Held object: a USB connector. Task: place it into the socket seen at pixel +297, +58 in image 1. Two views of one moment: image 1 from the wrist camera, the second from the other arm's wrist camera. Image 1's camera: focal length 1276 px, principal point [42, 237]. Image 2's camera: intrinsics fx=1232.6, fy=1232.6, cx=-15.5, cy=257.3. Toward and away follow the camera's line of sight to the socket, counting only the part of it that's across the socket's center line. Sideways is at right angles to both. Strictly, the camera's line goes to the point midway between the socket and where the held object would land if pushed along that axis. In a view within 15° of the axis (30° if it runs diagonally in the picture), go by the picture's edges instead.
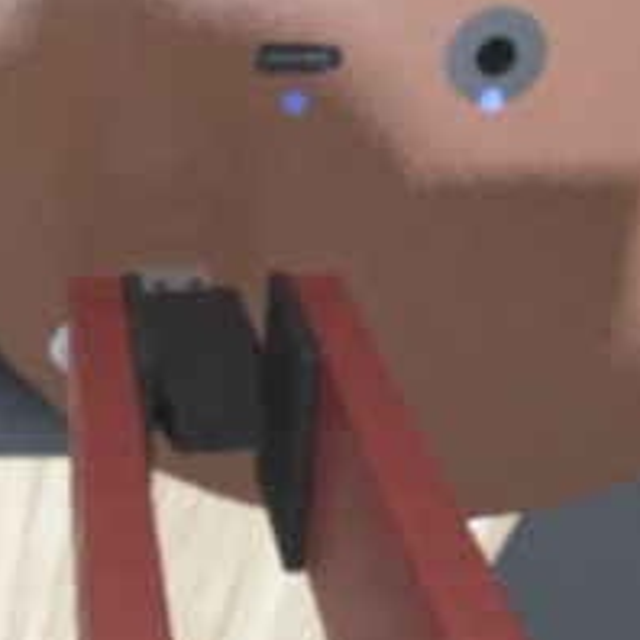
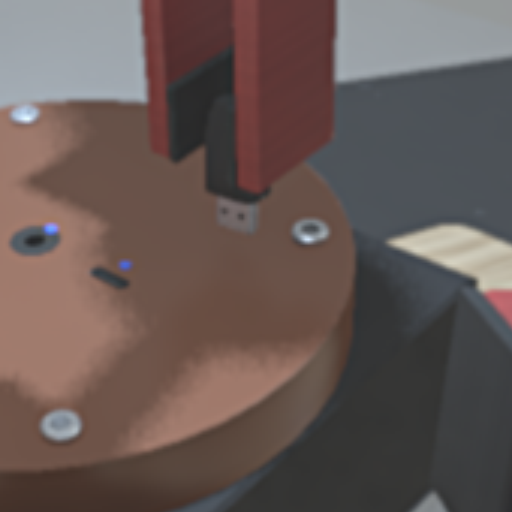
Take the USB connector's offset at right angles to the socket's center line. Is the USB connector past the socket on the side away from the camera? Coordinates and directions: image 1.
Yes
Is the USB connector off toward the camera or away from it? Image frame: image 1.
away
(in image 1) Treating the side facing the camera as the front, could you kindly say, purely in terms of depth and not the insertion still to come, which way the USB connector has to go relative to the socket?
Toward the front
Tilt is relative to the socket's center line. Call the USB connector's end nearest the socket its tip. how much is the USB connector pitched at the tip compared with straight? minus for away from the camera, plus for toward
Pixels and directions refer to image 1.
+9°
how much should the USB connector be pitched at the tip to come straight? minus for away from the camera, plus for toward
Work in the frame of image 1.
-9°
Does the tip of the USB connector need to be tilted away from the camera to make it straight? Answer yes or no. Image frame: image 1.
yes
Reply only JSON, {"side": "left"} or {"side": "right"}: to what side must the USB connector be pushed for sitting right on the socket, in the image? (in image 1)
{"side": "right"}
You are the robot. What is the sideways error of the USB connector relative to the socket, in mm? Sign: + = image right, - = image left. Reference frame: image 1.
-20 mm
